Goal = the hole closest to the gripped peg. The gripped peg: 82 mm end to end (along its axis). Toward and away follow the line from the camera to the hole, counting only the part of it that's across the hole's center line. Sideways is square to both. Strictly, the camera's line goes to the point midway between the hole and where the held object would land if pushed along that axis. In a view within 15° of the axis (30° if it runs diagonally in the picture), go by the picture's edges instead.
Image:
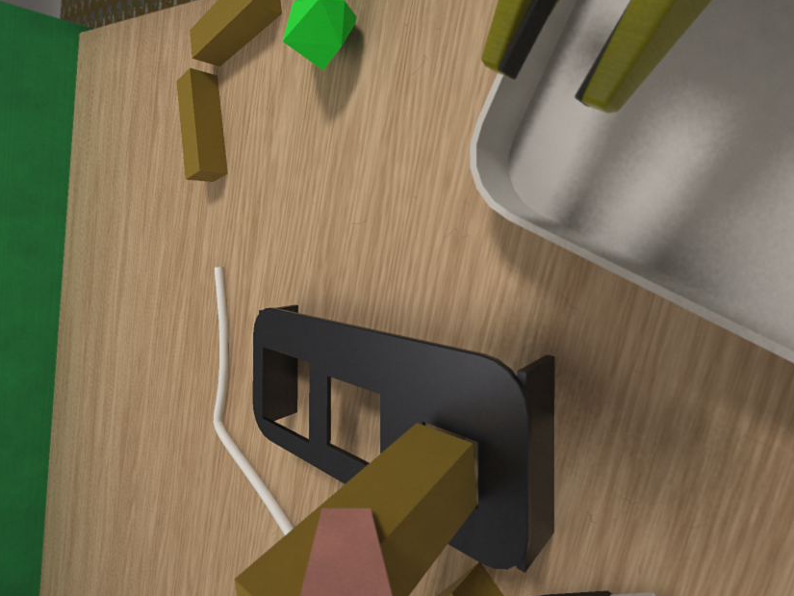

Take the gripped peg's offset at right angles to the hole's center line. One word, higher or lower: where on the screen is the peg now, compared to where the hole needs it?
higher

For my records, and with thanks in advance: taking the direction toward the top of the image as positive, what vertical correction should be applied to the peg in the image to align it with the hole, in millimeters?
-1 mm

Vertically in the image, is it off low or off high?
High

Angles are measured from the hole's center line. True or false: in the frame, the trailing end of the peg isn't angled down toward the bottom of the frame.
False

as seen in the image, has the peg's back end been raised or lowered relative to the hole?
it's been lowered.

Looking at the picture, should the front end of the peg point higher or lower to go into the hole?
lower

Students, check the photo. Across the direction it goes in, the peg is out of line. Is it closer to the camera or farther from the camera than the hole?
Closer
